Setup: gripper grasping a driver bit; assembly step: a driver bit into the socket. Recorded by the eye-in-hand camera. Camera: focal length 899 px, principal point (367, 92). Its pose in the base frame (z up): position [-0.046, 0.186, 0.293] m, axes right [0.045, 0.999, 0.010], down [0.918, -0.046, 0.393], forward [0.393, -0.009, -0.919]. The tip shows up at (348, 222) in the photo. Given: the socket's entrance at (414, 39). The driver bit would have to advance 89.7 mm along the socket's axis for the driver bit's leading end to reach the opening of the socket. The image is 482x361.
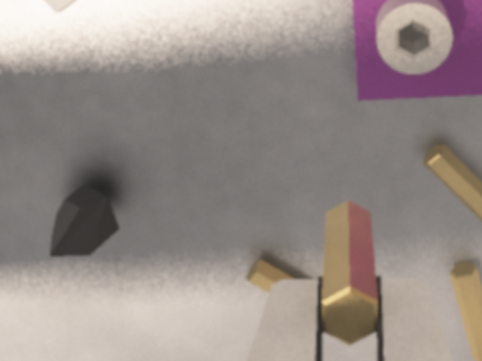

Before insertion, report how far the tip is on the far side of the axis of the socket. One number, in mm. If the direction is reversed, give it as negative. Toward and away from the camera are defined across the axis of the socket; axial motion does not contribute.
1.8
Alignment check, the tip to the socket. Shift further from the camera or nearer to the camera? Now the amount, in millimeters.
1.8 mm nearer
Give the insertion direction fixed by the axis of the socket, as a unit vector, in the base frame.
[0.00, 0.00, -1.00]
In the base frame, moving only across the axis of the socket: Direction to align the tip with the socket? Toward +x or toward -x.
-x
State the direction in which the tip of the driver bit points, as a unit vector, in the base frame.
[0.18, -0.02, -0.98]
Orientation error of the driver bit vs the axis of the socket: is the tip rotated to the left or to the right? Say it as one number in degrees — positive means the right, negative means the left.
-2
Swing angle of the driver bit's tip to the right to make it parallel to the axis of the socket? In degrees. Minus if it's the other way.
2
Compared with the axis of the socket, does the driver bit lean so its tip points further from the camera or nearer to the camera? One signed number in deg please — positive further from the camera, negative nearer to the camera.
10
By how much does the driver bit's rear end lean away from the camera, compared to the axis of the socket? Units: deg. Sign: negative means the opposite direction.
-10
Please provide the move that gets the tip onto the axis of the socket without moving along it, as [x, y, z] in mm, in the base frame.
[-2.4, 17.5, 0.0]
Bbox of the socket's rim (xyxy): [398, 23, 430, 55]
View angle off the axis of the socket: 20°
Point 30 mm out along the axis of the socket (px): (421, 81)
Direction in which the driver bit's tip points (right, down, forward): [-0.03, -0.22, 0.97]
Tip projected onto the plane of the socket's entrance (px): (351, 50)
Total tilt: 10°
